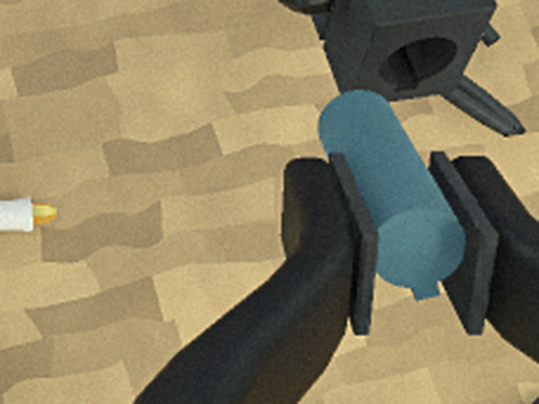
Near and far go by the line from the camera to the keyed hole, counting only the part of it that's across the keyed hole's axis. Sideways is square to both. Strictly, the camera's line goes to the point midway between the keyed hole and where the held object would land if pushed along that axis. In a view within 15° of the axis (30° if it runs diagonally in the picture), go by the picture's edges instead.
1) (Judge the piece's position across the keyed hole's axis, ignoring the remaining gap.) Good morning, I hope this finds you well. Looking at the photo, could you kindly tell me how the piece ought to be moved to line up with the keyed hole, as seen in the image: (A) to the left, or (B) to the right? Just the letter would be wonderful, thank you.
B
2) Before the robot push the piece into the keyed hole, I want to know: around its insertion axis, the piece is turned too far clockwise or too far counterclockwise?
Too far counterclockwise
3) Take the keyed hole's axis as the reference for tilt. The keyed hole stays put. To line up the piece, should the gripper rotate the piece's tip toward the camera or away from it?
Rotate the tip 32° toward the camera.
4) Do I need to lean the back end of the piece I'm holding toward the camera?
No.
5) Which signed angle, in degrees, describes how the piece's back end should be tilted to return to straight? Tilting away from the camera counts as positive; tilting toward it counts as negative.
+32°
